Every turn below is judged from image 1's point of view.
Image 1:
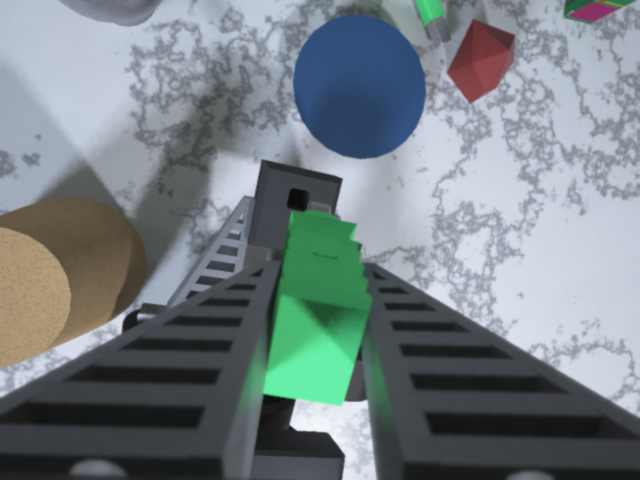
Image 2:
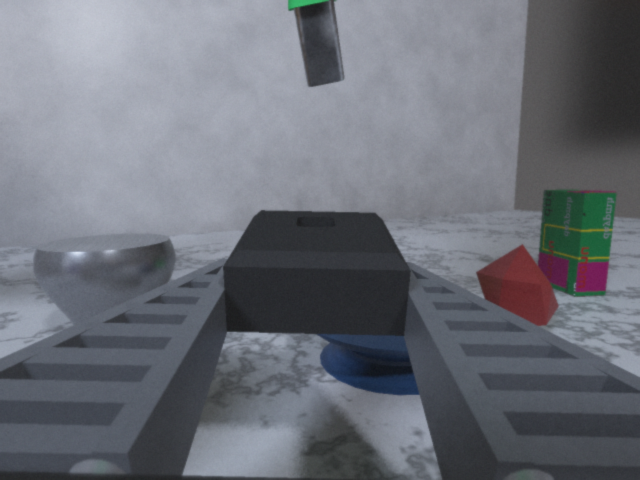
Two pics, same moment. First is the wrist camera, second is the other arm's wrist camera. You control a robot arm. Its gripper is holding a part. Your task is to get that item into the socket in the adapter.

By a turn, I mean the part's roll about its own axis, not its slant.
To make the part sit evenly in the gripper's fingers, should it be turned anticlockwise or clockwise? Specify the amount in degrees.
anticlockwise, 10°
